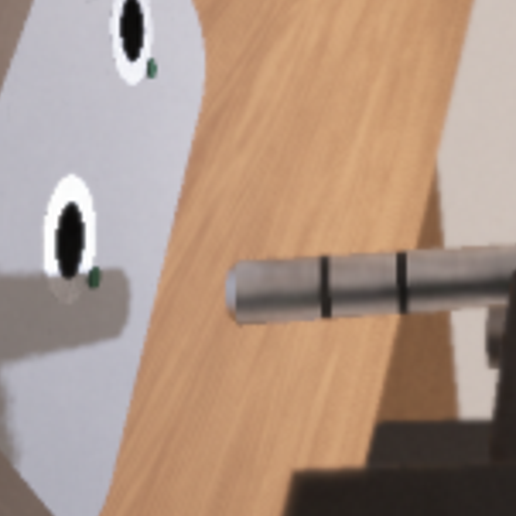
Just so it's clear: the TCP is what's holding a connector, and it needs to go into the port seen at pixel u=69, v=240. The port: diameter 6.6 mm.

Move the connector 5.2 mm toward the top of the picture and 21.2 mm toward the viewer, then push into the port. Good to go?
No. Tilt the connector's rear end 2.0° toward the bottom of the picture and 11.1° toward the viewer, pivoting on its tip. Then make that move, and push it straight in.
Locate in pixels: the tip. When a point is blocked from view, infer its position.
(228, 293)
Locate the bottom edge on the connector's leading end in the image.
(228, 316)
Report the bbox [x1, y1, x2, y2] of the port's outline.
[53, 200, 85, 279]
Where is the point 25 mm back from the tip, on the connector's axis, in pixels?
(480, 277)
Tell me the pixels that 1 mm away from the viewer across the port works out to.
4.7
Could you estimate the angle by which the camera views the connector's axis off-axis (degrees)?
84.9°
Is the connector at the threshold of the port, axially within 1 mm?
No
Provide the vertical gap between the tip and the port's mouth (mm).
7.5 mm
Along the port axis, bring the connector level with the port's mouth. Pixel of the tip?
(152, 295)
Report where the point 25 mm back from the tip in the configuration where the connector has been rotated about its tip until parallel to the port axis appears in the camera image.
(479, 286)
